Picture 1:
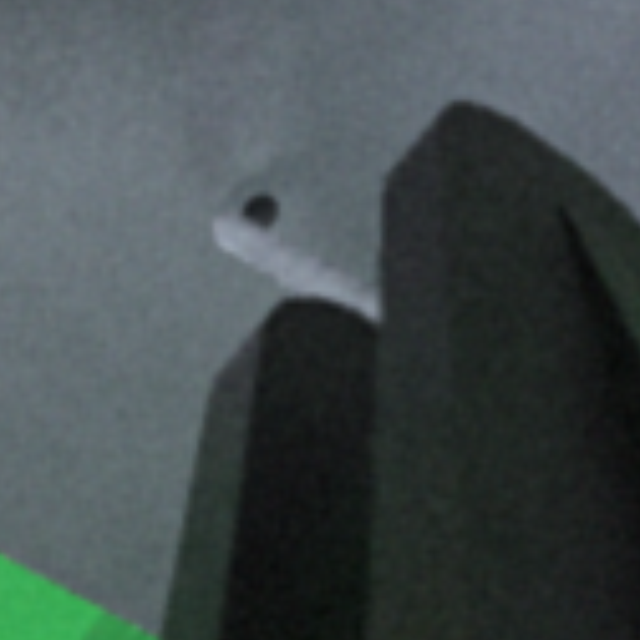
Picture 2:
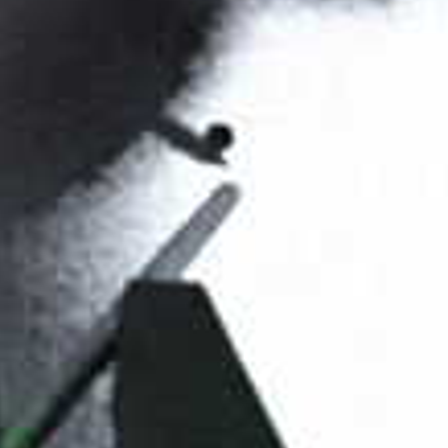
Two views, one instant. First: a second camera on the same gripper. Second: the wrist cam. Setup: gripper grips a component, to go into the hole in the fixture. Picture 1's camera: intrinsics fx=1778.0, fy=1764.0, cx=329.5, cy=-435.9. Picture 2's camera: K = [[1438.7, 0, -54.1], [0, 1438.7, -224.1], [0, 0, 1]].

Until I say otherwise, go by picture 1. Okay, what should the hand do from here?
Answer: Tilt the component's rear end 14.5° left and 14.3° farther from the camera, pivoting on its tip. Shift the component 3.7 mm right and 2.0 mm farther from the camera. Then slide it straight in.

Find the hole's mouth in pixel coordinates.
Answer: (260, 212)

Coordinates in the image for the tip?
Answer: (215, 221)

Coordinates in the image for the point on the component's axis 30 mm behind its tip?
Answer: (363, 305)

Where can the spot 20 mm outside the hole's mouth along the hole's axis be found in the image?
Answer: (314, 354)

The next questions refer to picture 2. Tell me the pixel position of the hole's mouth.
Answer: (219, 137)

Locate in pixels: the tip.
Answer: (239, 182)

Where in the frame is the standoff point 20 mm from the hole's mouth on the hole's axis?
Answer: (238, 200)

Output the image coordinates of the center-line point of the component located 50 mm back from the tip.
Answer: (43, 412)

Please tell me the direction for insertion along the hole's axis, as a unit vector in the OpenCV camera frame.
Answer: [0.11, -0.02, 0.99]

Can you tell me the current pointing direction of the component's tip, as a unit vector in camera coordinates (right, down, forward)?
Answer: [0.45, -0.06, 0.89]

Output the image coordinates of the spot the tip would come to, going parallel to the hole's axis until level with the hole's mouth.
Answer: (237, 176)

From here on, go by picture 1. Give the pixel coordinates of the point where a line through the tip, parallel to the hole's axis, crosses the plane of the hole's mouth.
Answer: (210, 208)
